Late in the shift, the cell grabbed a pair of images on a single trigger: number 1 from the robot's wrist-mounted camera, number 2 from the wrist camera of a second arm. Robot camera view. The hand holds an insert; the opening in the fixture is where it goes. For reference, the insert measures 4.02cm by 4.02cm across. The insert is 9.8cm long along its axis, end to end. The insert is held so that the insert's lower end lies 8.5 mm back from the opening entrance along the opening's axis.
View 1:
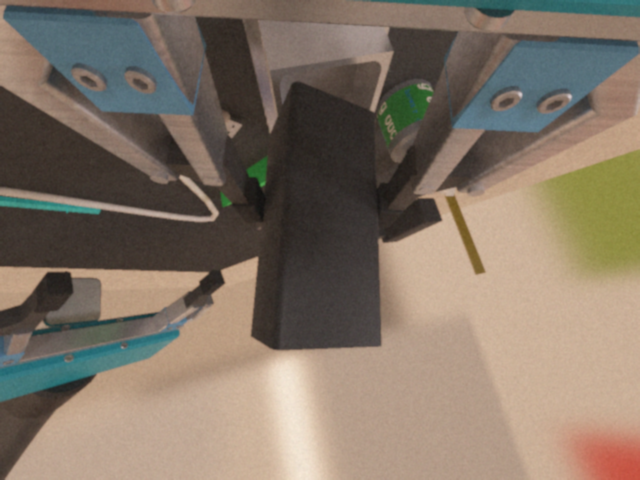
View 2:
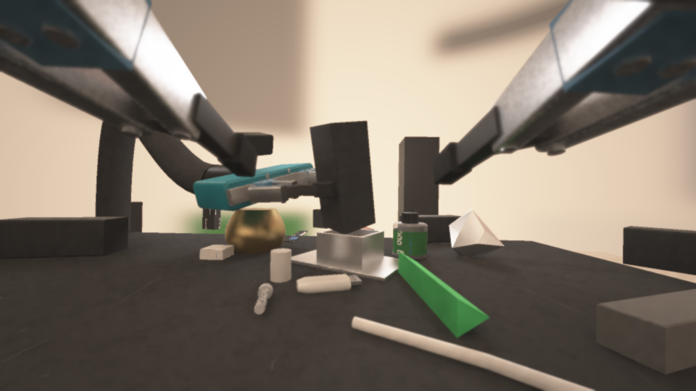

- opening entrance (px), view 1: (328, 109)
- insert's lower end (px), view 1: (318, 126)
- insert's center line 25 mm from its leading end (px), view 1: (317, 172)
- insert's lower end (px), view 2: (348, 224)
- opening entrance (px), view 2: (351, 231)
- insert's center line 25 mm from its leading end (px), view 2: (346, 200)
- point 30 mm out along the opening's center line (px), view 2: (352, 202)
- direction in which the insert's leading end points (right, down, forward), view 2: [0.10, 0.97, 0.23]
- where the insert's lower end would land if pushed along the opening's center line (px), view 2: (348, 232)
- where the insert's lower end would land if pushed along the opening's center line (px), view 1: (315, 112)
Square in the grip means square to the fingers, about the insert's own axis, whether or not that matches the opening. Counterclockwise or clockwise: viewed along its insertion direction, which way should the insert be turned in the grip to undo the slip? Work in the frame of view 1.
It should be turned counterclockwise in the grip.
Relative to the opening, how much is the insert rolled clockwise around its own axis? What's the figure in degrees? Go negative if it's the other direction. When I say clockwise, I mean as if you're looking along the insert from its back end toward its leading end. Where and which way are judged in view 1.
23
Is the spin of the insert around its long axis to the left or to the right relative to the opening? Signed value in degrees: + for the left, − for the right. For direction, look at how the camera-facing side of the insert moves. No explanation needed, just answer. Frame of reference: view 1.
-23
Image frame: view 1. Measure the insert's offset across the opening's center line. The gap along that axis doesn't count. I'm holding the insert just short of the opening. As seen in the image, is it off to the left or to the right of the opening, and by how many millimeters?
To the left, 7.1 mm
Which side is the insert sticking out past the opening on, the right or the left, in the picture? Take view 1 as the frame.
left
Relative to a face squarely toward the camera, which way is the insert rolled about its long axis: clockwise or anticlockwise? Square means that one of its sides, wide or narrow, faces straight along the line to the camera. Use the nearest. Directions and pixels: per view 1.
clockwise
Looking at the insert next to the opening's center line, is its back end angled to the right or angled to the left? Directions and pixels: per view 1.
left
